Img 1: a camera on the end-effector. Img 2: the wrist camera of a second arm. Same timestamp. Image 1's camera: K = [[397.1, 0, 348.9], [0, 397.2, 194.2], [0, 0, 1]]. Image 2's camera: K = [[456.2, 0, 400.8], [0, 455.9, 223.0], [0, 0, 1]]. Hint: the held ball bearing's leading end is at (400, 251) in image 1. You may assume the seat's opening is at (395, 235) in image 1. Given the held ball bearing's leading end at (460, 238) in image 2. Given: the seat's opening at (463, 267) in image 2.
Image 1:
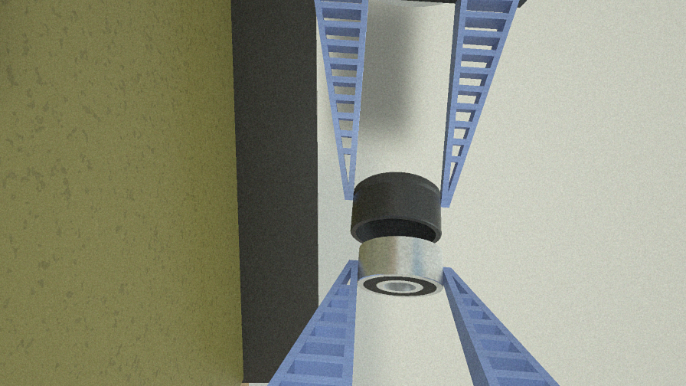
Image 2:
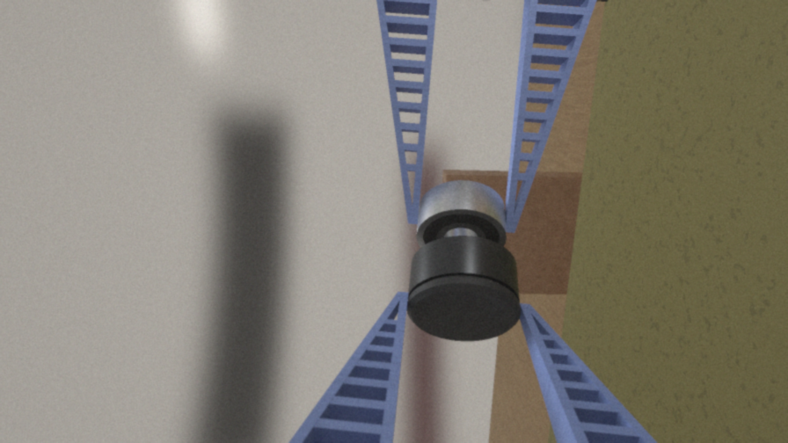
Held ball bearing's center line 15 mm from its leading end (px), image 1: (399, 283)
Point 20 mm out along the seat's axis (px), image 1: (394, 275)
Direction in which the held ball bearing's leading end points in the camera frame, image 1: [0.08, -0.88, 0.46]
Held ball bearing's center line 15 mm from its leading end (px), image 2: (461, 212)
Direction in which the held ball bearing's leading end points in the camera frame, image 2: [-0.09, 0.76, -0.64]
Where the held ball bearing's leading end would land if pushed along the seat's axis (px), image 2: (460, 258)
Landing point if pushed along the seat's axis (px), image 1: (400, 230)
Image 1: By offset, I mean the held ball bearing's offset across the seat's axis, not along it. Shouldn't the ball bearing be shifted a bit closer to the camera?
No
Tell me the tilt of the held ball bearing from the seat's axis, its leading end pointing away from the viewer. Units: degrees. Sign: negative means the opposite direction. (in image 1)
0
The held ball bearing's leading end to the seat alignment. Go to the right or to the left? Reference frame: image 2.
Right
